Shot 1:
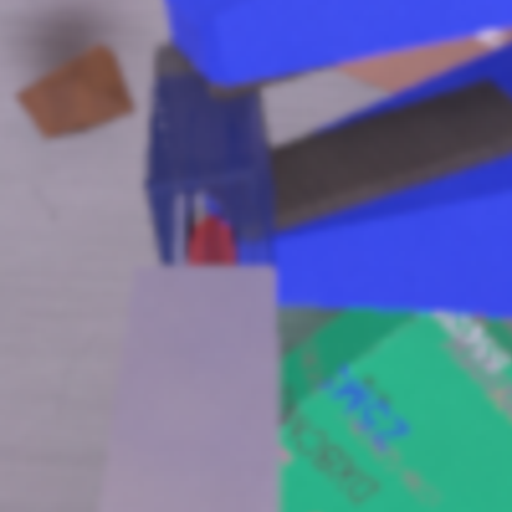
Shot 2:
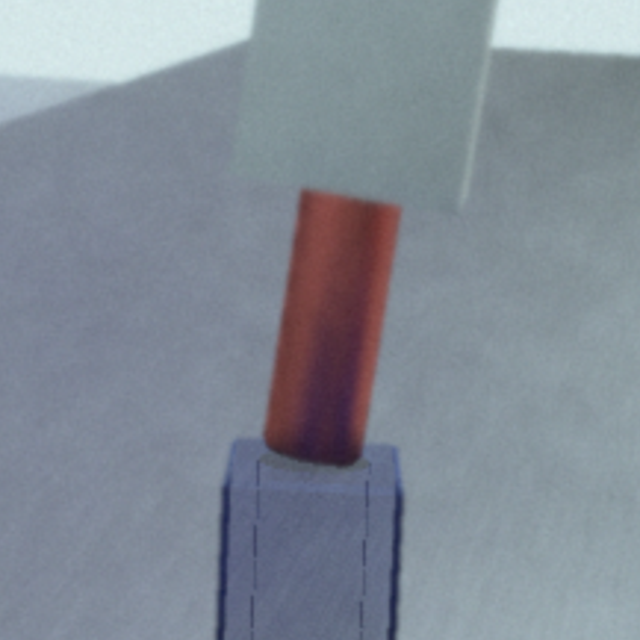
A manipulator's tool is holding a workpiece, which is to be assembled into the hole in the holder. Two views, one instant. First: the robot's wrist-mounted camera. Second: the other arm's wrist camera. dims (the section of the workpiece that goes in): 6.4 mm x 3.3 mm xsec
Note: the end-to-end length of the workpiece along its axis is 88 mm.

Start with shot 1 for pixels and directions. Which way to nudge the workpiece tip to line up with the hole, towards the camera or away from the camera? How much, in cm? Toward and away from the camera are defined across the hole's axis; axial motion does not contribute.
towards, 0.02 cm
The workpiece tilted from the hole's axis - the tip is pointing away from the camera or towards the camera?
away
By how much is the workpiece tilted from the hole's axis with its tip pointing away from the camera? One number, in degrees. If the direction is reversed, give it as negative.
6
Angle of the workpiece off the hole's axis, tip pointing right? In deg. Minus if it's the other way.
1
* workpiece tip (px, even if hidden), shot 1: [212, 253]
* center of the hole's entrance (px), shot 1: [211, 247]
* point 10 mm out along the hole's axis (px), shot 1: [209, 323]
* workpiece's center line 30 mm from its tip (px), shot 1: [199, 470]
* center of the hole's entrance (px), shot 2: [314, 461]
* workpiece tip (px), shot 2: [310, 454]
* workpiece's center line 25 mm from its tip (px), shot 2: [373, 56]
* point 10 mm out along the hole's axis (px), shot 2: [321, 303]
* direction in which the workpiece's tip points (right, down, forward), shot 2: [-0.15, 0.99, 0.08]
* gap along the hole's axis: 0.05 cm
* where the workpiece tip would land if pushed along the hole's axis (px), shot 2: [310, 461]
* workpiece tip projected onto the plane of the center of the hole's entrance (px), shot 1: [212, 250]
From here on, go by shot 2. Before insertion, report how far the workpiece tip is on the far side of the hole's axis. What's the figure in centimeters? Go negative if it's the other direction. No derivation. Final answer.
-0.01
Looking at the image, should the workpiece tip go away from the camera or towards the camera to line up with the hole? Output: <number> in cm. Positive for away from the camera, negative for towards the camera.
0.01
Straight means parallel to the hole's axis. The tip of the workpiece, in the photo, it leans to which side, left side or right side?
left
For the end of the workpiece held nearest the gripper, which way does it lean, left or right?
right
